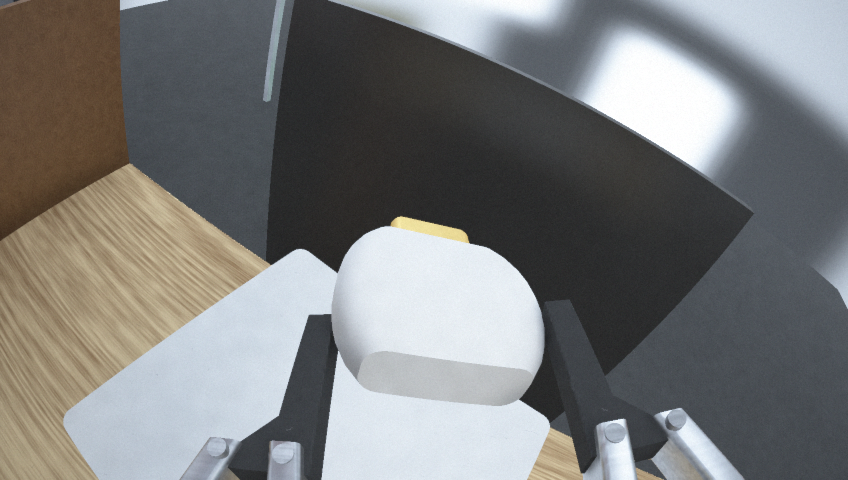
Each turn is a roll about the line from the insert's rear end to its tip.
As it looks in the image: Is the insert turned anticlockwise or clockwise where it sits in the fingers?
clockwise
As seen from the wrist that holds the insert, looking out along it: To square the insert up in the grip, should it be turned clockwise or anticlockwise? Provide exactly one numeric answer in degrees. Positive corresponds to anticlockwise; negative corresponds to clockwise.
19.2
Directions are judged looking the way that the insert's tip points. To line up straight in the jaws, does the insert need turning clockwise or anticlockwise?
anticlockwise
